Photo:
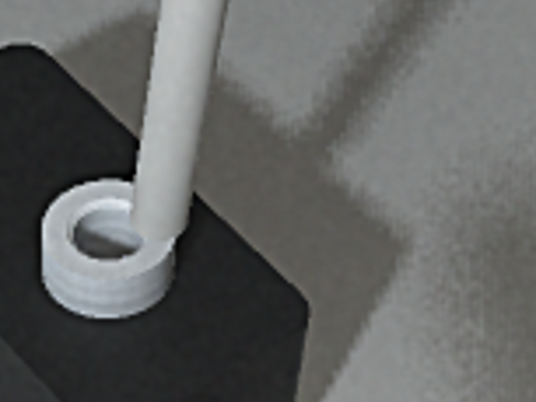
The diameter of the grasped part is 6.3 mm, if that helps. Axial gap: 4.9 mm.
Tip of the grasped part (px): [158, 218]
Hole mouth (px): [108, 229]
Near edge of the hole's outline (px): [107, 255]
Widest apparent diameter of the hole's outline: 72 px
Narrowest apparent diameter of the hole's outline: 53 px
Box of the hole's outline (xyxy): [72, 202, 144, 255]
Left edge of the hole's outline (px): [72, 228]
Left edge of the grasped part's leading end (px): [129, 216]
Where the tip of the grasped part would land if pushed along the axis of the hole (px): [156, 250]
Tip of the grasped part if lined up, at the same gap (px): [109, 196]

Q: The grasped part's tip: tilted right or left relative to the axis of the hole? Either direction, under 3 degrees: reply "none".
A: Left

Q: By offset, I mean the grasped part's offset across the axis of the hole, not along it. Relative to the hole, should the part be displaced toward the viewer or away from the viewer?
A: Away from the viewer
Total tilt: 5.4 degrees
